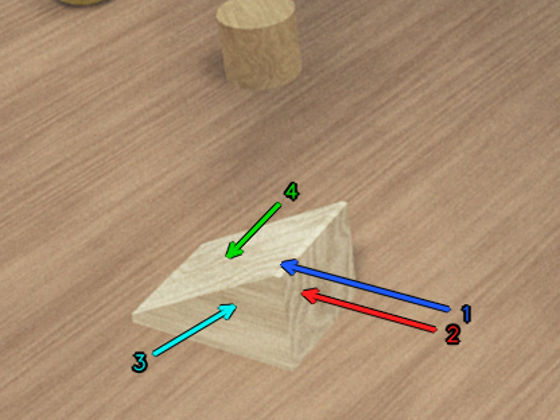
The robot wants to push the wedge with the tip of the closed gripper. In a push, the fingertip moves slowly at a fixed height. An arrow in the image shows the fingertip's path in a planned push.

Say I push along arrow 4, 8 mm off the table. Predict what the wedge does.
It slides, and turns counterclockwise by about 25° (seen from above).
